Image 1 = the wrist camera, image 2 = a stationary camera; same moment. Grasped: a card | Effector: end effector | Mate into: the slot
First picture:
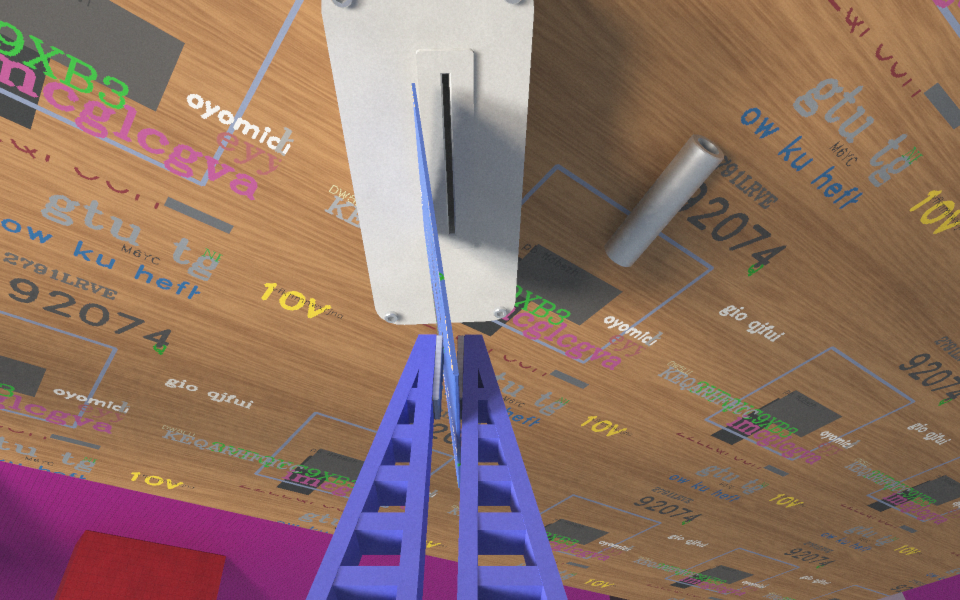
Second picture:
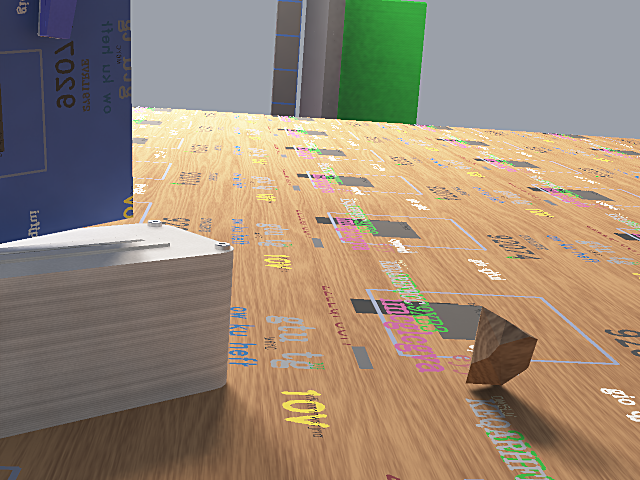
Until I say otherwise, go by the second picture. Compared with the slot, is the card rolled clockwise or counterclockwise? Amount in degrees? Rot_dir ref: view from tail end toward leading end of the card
0°
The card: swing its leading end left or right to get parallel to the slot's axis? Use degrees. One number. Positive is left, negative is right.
+3
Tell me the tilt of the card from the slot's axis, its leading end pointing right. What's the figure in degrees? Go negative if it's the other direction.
+3
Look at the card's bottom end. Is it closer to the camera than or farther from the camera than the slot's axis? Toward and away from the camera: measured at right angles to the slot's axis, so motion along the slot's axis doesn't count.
Farther
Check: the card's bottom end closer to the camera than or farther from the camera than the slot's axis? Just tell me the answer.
Farther
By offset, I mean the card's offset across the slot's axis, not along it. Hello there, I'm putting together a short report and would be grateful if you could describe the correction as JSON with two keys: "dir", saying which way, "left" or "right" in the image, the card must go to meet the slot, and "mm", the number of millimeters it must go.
{"dir": "right", "mm": 2.4}
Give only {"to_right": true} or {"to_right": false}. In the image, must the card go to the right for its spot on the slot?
{"to_right": true}
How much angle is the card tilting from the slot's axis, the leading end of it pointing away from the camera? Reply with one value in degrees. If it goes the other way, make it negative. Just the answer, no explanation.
+8
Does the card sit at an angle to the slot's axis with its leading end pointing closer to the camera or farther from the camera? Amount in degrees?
8° farther
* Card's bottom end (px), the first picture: [419, 165]
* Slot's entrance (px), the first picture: [449, 163]
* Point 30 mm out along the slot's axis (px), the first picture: [452, 229]
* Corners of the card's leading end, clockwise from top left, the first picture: [411, 87], [415, 87], [426, 226], [423, 227]
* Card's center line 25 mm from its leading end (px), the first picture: [428, 227]
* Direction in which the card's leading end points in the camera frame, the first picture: [-0.15, -0.79, 0.59]
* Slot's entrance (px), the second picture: [65, 247]
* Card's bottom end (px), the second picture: [58, 232]
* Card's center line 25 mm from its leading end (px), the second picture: [55, 155]
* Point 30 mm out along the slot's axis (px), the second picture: [67, 151]
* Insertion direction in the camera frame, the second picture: [-0.07, 0.98, 0.20]
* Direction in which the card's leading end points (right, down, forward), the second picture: [-0.05, 0.94, 0.34]
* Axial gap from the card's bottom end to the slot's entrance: 3.1 mm
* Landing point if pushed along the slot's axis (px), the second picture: [58, 241]
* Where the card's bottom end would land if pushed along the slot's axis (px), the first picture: [420, 159]
